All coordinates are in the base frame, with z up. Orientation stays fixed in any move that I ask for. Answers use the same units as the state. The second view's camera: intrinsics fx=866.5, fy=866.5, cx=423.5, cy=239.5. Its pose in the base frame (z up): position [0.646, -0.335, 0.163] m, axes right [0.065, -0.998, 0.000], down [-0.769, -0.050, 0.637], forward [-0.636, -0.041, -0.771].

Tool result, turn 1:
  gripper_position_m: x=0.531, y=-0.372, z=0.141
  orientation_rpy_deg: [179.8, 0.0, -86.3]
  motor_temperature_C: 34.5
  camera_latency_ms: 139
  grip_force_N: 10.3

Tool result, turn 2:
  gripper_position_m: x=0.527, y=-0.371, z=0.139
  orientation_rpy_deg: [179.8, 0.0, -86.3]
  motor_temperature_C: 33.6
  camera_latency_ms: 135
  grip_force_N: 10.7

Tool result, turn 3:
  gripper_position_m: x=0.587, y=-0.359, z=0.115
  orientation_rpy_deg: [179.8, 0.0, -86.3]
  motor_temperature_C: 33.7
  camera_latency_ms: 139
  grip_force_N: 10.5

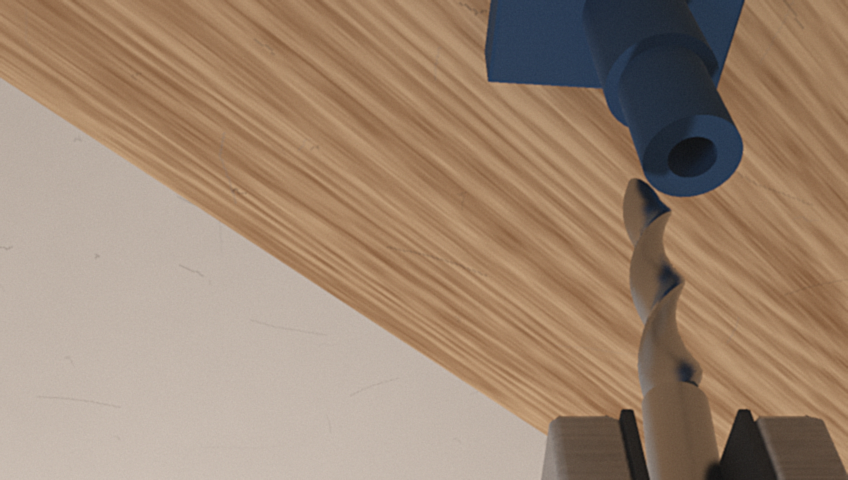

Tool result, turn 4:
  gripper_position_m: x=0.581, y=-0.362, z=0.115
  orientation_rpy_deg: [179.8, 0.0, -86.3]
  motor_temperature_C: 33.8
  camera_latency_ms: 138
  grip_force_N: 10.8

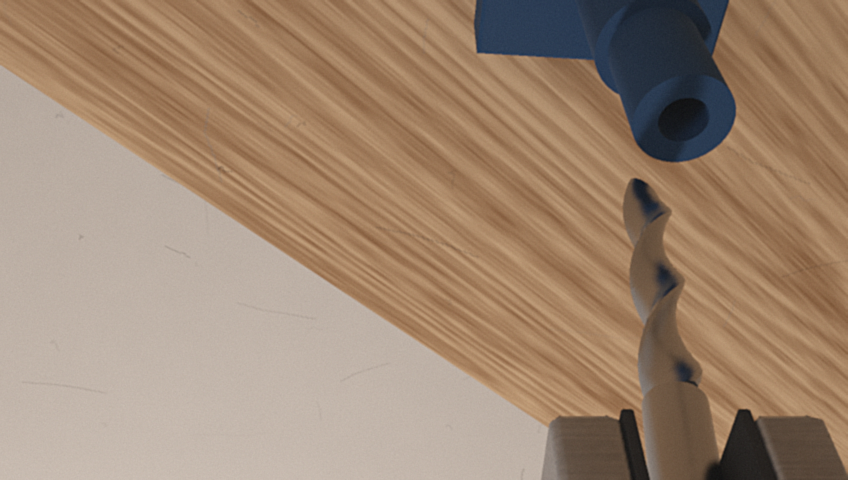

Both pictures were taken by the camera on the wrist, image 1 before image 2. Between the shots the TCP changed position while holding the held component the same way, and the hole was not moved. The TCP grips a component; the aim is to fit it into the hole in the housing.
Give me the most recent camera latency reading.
138 ms
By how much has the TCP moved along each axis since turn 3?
x=-0.006, y=-0.003, z=0.000
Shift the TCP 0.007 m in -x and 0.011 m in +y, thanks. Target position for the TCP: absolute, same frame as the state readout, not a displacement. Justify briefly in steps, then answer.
Now at x=0.581, y=-0.362, z=0.115
Move by x=-0.007, y=0.011, z=0.000
x: 0.581 - 0.007 = 0.574
y: -0.362 + 0.011 = -0.351
z: 0.115 + 0.000 = 0.115
So: x=0.574, y=-0.351, z=0.115
